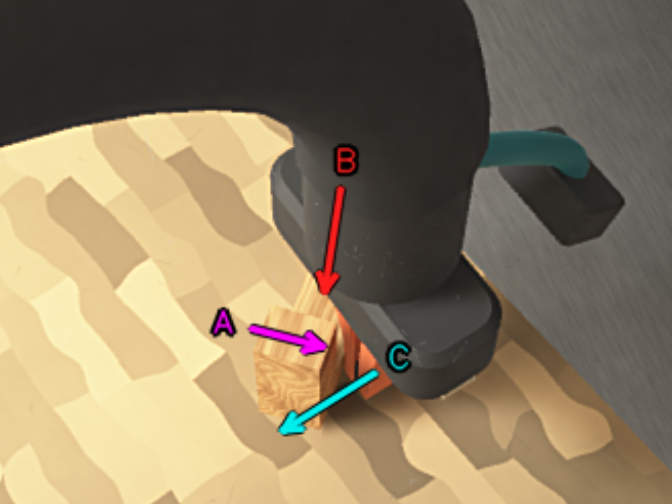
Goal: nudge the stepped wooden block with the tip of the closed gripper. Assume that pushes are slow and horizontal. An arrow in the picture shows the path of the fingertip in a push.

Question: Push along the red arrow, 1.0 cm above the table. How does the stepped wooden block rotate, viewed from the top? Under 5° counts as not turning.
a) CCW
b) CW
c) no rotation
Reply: c
